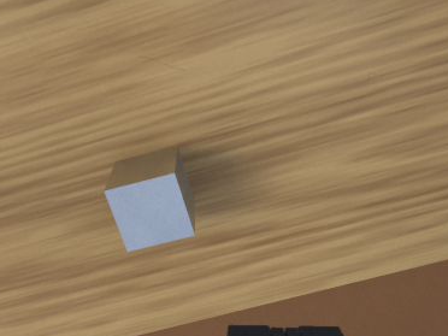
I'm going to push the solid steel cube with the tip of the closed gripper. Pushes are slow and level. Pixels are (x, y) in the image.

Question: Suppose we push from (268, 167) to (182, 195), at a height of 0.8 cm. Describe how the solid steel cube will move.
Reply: It slides, and turns clockwise by about 15° (seen from above).

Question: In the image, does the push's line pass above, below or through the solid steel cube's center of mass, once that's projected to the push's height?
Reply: Below it

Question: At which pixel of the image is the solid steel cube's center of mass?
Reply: (153, 196)
